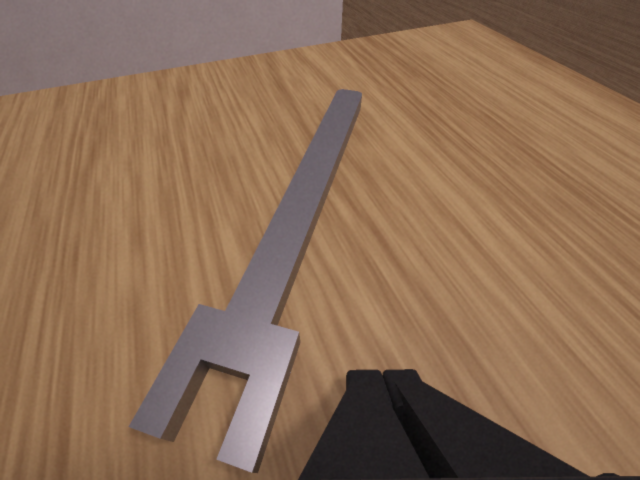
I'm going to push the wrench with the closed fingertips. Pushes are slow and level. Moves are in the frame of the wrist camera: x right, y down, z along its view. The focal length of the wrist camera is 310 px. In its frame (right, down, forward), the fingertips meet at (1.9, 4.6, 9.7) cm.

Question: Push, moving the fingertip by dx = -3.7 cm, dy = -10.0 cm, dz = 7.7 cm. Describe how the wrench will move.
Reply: It slides, and turns counterclockwise by about 10° (seen from above).
